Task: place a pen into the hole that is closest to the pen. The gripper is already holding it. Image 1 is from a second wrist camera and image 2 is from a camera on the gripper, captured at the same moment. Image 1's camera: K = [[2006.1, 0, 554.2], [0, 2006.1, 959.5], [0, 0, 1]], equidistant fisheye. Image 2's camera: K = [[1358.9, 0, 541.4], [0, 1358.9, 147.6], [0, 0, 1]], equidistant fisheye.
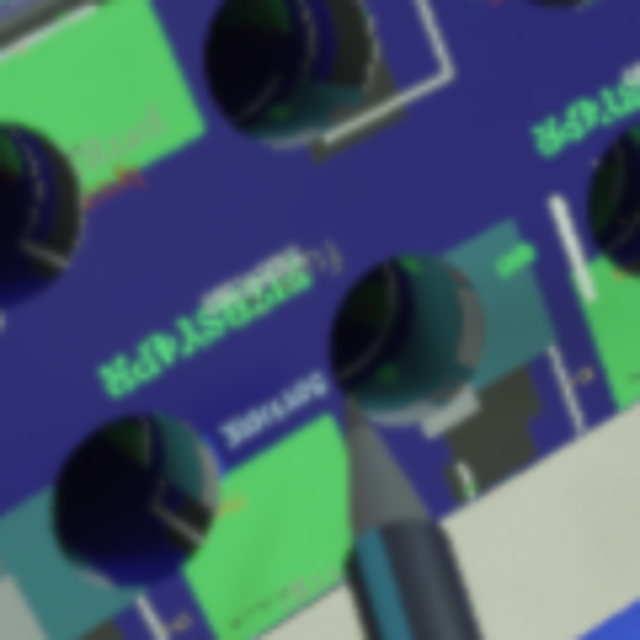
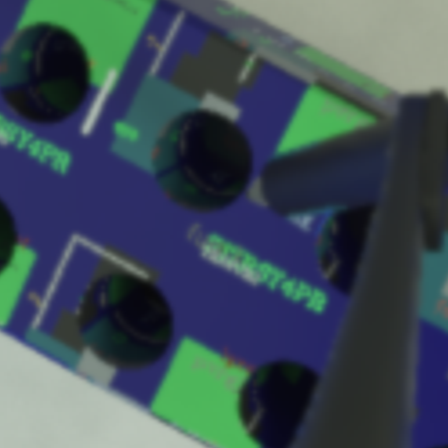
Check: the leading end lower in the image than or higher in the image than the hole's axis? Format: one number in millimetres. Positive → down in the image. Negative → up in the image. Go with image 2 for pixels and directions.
5
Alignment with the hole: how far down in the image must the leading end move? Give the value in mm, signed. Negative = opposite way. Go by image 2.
-5
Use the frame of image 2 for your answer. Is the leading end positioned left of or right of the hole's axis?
right
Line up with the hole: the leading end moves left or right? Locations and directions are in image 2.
left
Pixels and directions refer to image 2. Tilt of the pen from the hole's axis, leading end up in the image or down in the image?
down
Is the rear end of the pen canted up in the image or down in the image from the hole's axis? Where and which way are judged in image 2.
up
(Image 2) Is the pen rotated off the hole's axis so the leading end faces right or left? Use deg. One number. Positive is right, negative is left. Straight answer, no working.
-32
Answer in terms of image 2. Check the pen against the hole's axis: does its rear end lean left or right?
right
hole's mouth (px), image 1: [407, 339]
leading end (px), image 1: [349, 401]
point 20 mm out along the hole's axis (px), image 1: [505, 380]
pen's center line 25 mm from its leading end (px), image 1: [411, 598]
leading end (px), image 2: [247, 195]
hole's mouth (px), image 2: [202, 161]
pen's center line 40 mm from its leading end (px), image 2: [344, 170]
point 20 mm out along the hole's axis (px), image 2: [173, 177]
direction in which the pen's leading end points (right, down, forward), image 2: [-0.53, 0.12, 0.84]
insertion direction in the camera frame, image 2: [-0.01, -0.12, 0.99]
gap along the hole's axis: 6 mm
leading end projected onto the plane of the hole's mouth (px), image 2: [254, 190]
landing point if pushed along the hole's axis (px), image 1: [322, 388]
